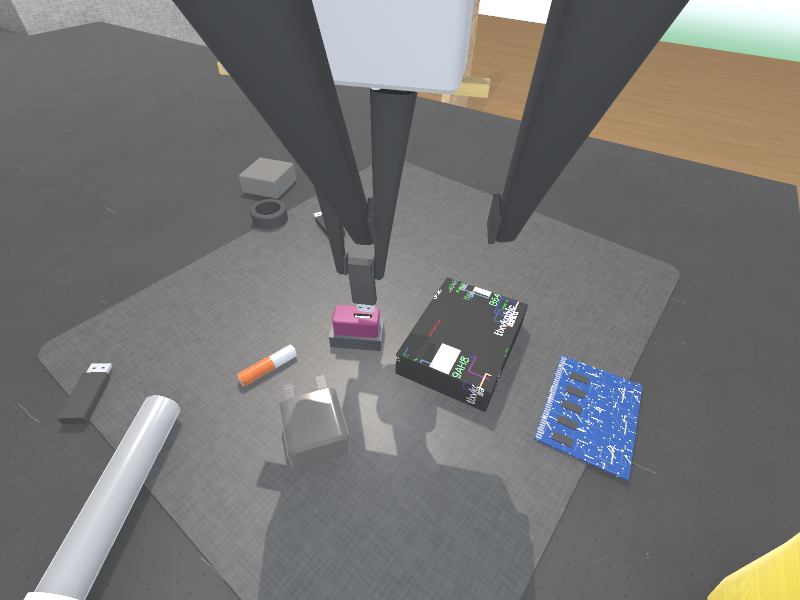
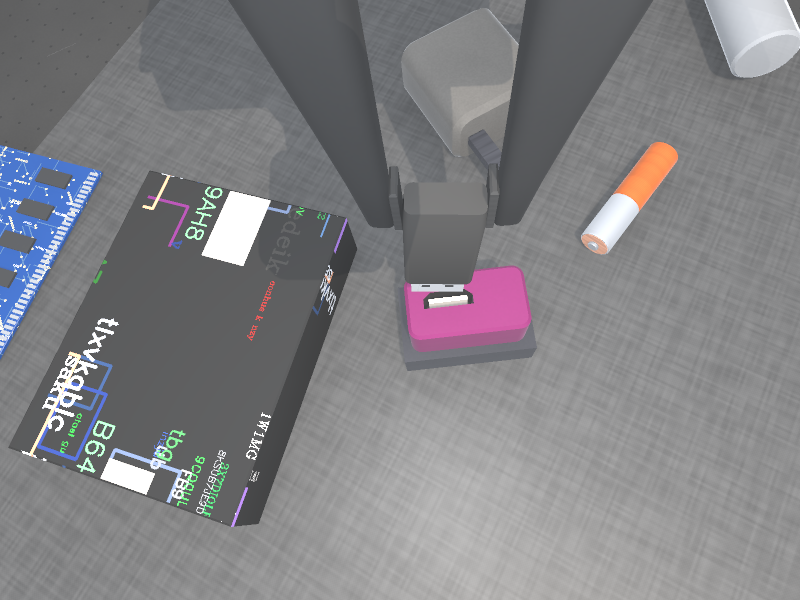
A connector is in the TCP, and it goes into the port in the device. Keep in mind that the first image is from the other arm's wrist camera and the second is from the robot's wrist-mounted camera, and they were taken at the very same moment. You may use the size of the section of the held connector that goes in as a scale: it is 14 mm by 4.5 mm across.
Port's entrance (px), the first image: (362, 316)
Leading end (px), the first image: (365, 309)
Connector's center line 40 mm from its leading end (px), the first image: (360, 268)
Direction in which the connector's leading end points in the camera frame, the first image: [0.03, 0.72, 0.69]
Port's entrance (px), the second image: (448, 298)
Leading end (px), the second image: (436, 284)
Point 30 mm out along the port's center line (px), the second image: (447, 255)
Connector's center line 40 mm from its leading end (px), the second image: (444, 213)
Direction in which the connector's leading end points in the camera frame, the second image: [0.02, 0.34, 0.94]
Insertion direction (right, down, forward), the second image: [0.08, 0.34, 0.94]
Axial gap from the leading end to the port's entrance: 8.5 mm
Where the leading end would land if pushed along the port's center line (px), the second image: (437, 294)
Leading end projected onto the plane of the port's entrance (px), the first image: (366, 317)
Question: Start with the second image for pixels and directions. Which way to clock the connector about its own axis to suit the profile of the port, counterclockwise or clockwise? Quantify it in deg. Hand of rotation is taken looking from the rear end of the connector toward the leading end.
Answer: Counterclockwise, 6.4 degrees
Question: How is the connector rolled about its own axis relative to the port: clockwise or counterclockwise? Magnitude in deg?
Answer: Clockwise, 6.4 degrees
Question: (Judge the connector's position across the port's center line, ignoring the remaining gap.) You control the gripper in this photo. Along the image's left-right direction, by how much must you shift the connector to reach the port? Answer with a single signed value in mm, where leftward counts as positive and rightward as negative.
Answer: -3.0 mm
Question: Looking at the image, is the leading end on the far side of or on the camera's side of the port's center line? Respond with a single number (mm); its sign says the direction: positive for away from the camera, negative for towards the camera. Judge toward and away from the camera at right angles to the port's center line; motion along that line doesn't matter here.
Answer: 1.2
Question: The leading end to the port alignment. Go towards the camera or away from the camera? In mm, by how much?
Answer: Towards, 1.2 mm
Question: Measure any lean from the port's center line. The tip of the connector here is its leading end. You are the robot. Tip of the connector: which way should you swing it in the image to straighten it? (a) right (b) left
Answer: a
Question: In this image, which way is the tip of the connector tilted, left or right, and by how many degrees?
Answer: Left, 3.3 degrees
